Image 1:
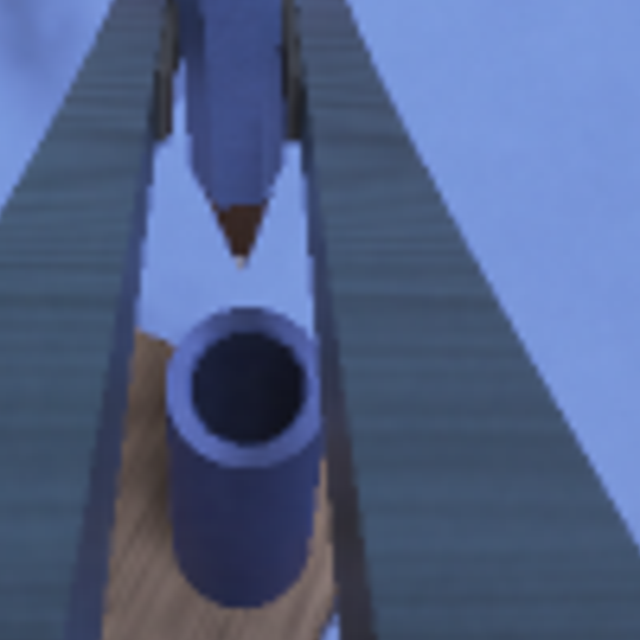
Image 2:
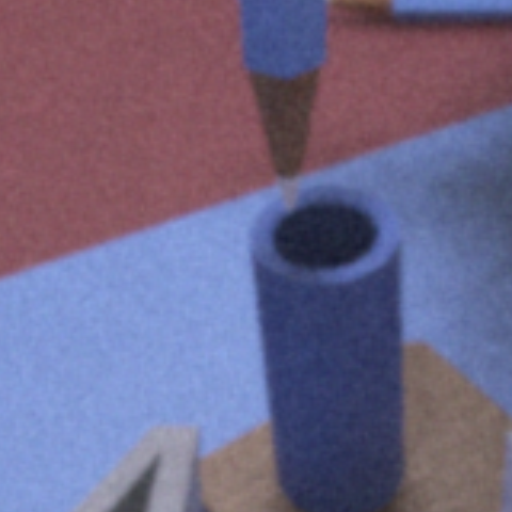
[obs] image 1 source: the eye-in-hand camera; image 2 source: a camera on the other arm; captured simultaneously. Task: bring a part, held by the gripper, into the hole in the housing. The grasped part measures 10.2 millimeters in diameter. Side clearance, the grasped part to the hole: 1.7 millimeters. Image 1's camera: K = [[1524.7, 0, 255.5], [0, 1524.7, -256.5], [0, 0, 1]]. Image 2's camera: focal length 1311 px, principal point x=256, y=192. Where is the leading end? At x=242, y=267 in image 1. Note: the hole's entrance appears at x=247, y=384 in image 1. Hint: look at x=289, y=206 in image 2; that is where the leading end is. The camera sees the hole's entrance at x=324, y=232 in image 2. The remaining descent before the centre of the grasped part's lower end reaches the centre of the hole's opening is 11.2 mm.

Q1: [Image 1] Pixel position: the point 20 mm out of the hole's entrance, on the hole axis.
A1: x=251, y=302
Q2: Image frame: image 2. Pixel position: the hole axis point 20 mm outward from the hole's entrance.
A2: x=315, y=104
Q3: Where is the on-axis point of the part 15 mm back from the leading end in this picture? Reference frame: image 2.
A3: x=285, y=102
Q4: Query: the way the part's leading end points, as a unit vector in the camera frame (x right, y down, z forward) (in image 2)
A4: [0.05, 0.78, 0.63]
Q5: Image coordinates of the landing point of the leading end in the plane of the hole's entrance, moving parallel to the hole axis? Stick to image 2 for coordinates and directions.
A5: x=295, y=276
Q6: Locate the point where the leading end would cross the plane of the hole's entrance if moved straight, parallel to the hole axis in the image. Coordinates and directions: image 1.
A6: x=240, y=312
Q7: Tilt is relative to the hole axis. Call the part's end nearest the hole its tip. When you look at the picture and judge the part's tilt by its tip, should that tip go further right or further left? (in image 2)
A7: The tip should go further right.
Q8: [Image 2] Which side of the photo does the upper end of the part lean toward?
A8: The right.
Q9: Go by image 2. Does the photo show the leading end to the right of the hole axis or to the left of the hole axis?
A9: Left
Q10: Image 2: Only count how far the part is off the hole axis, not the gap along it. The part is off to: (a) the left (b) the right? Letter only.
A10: a
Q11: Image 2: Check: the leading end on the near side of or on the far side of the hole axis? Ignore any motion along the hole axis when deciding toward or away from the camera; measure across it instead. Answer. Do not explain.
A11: Near side
